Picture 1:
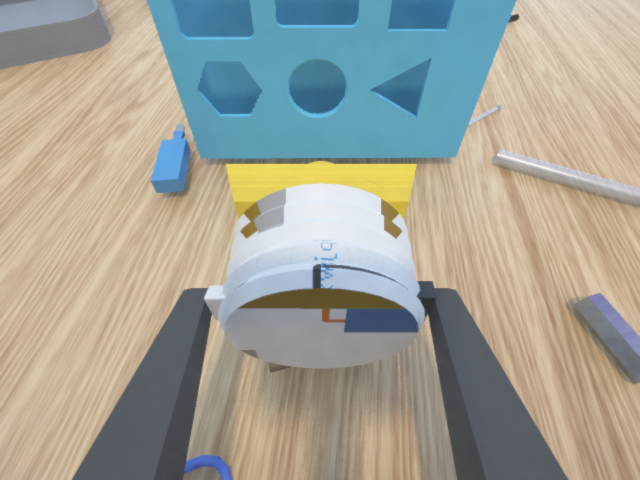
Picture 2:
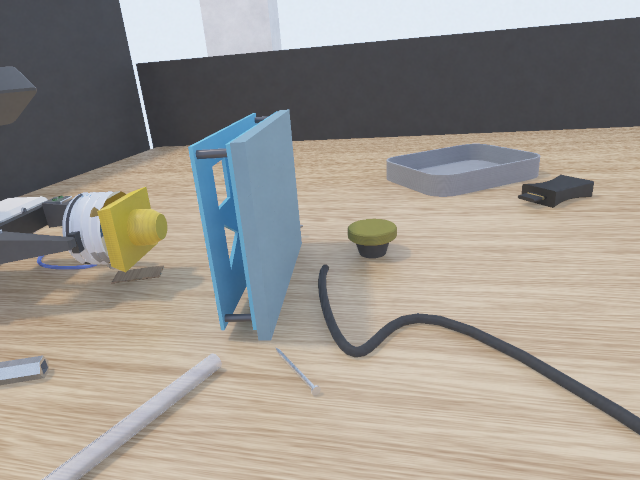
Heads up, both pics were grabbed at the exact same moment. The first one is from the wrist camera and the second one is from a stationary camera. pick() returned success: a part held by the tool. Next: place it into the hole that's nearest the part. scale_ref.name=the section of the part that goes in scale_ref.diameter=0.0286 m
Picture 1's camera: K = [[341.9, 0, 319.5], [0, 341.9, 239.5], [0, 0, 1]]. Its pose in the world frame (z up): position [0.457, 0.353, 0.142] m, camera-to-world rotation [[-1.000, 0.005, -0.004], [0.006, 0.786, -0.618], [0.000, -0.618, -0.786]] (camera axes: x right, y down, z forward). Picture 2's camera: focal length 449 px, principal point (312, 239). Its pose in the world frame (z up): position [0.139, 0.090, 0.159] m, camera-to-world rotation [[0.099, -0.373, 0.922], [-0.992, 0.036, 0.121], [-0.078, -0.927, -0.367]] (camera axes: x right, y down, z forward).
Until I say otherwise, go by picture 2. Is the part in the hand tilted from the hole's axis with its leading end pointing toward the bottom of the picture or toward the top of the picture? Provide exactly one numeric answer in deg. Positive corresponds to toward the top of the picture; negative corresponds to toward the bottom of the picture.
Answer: -0.7
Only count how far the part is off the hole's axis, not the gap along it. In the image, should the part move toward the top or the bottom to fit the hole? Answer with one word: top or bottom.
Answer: top
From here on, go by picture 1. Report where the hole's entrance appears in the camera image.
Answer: (317, 90)
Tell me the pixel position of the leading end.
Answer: (320, 181)
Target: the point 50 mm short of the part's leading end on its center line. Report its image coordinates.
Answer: (321, 290)
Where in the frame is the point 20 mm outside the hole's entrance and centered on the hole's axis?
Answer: (317, 112)
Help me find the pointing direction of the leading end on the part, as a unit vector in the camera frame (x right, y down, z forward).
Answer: [0.00, -0.78, 0.63]
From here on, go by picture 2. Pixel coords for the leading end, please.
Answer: (161, 226)
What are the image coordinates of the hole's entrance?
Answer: (243, 219)
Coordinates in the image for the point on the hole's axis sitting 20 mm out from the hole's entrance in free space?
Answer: (218, 221)
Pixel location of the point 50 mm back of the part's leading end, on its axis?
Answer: (102, 228)
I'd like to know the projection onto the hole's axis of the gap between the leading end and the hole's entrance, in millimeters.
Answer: 66 mm
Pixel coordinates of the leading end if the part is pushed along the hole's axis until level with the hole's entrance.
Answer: (243, 223)
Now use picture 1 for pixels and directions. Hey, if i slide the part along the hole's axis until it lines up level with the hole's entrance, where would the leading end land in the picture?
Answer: (319, 94)
